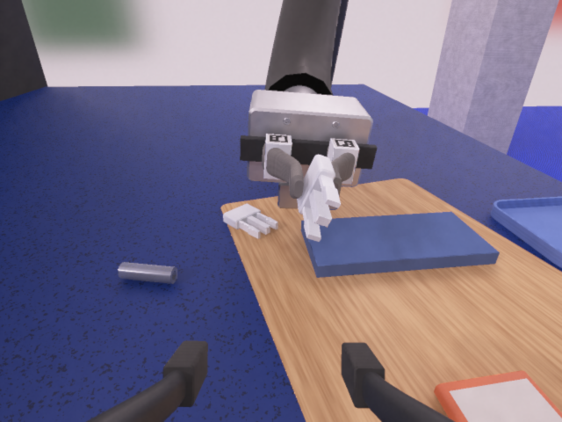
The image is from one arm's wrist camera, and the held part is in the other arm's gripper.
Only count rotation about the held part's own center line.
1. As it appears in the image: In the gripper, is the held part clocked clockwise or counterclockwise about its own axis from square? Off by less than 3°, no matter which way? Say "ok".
Clockwise
